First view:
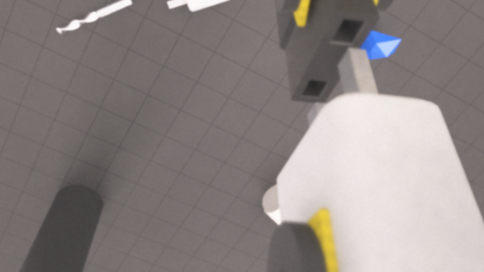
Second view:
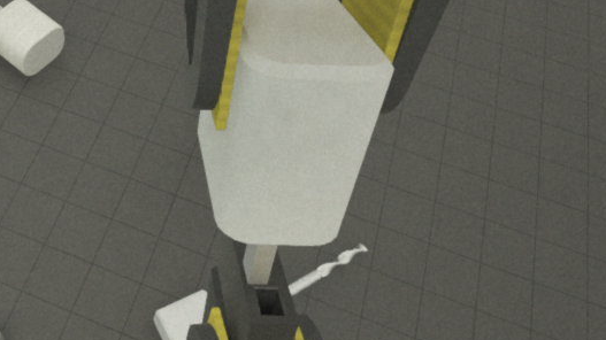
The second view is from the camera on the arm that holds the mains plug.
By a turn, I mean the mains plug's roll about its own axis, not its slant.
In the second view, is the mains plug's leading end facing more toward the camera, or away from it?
away
